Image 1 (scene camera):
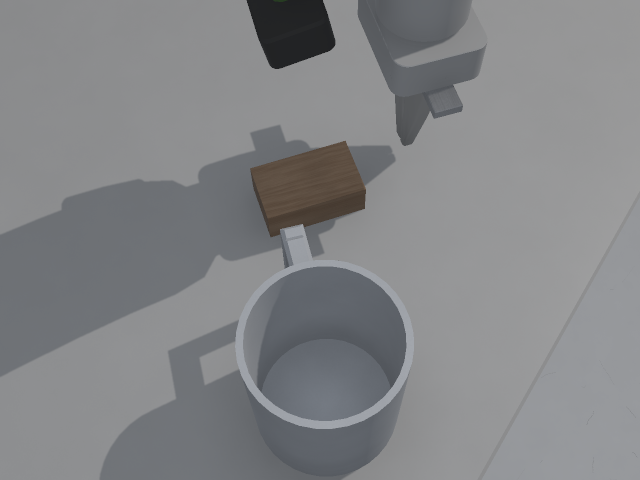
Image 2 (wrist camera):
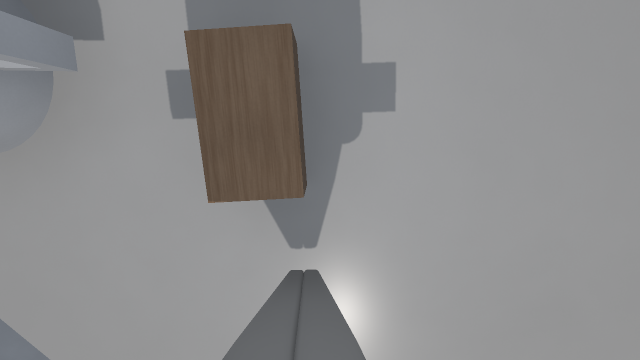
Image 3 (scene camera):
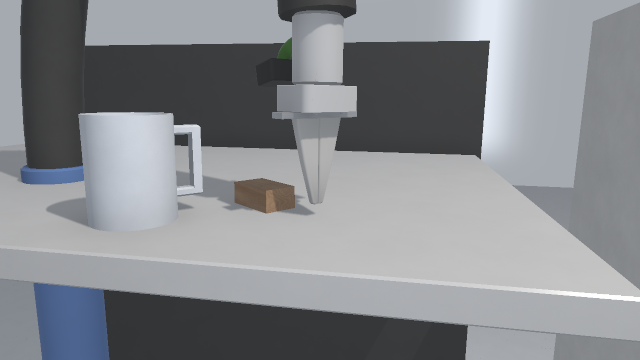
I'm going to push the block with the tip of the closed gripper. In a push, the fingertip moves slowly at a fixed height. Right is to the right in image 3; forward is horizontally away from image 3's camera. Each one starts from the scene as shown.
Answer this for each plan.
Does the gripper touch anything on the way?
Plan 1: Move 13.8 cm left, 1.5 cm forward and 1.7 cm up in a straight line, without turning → Yes.
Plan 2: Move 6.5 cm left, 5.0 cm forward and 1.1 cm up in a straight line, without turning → Yes.
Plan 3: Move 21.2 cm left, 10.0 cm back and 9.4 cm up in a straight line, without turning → No.
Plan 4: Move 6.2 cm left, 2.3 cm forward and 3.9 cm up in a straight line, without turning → No.
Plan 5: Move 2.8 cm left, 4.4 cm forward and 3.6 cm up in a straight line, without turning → No.
